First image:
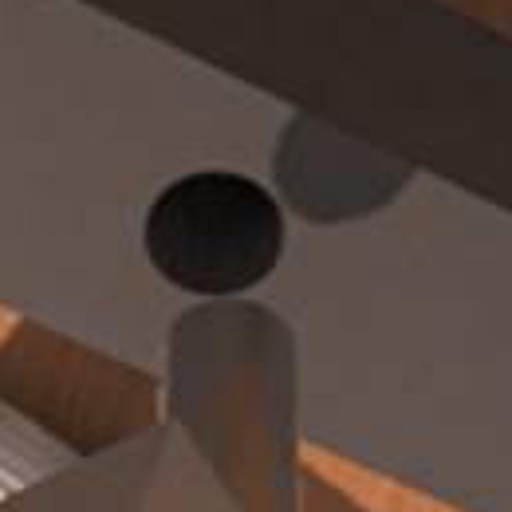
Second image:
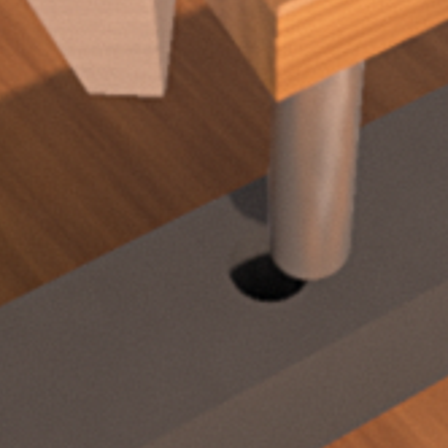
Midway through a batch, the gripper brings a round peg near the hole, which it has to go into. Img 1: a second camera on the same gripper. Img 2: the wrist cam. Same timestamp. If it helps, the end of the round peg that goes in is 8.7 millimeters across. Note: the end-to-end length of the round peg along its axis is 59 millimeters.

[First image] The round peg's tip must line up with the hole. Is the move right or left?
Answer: Left
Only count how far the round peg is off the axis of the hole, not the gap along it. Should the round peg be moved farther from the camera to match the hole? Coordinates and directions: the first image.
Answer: No
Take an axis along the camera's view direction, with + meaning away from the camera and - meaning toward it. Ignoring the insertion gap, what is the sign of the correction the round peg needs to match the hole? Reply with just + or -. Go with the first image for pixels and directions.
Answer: -
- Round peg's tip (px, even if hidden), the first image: (229, 347)
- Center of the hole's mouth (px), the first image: (214, 234)
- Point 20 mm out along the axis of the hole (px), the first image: (212, 410)
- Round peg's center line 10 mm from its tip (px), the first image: (228, 437)
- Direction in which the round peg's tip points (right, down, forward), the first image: [0.03, -0.70, 0.72]
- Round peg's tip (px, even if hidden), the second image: (309, 247)
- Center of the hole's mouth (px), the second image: (269, 264)
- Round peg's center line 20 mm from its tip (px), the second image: (313, 144)
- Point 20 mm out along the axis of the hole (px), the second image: (269, 167)
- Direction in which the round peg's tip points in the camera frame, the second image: [-0.01, 0.65, 0.76]
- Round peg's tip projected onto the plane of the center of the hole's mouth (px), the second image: (308, 276)
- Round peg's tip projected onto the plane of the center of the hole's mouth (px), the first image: (229, 293)
